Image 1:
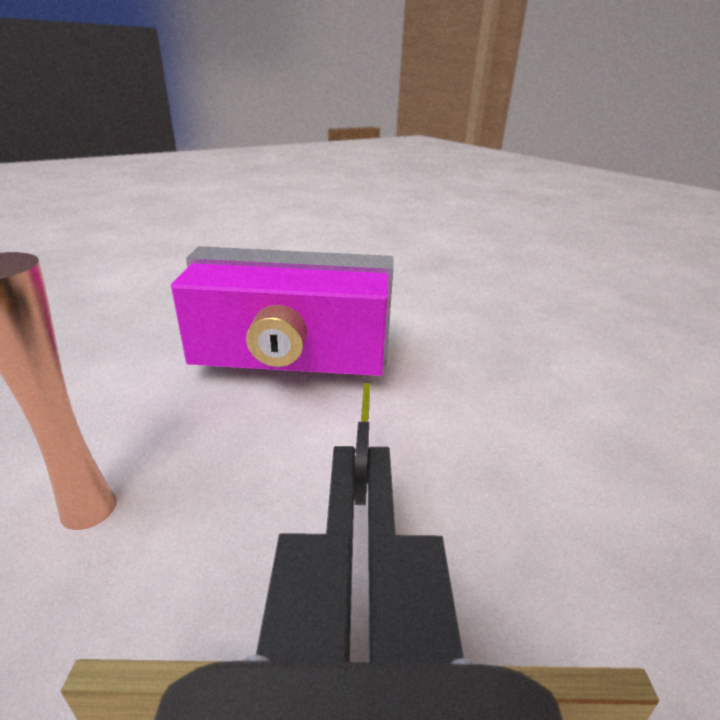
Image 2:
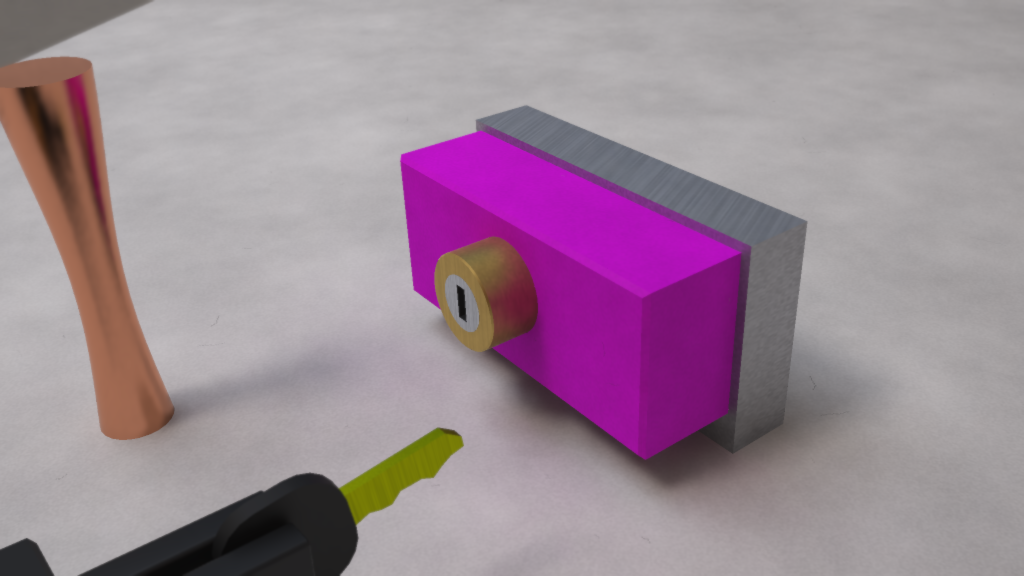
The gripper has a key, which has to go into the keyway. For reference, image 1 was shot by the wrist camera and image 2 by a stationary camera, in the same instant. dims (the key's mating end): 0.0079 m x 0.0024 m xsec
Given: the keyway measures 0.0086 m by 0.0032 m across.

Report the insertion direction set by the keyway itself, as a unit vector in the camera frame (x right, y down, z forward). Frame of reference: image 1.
[0.06, -0.53, 0.85]

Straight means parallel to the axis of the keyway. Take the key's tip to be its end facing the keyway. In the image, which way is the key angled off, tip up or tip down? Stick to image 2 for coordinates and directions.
Tip up

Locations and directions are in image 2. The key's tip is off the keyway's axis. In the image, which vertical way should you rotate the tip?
Down

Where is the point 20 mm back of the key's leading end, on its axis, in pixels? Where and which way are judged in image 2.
(365, 497)

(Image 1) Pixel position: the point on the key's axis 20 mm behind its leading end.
(364, 426)

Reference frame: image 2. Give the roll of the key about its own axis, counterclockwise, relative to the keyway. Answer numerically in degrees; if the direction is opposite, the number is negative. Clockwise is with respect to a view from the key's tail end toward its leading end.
1

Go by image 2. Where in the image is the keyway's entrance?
(461, 303)

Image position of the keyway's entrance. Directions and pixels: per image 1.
(274, 343)

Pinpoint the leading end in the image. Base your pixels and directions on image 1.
(367, 385)

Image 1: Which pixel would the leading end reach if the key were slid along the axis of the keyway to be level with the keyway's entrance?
(370, 347)

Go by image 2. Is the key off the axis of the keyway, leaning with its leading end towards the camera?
Yes

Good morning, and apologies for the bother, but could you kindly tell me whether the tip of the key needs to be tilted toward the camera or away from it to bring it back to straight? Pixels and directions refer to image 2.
Away

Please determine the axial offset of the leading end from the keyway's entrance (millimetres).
27.5

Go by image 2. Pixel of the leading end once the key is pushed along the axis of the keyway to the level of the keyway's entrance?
(575, 381)

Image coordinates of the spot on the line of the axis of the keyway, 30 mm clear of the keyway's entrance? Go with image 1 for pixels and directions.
(256, 384)

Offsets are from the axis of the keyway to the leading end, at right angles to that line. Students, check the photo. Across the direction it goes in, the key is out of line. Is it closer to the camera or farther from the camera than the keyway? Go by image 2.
Closer

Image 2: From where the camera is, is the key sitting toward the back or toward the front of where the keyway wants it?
front

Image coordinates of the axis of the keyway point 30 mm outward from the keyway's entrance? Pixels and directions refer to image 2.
(343, 351)

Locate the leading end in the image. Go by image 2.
(459, 438)
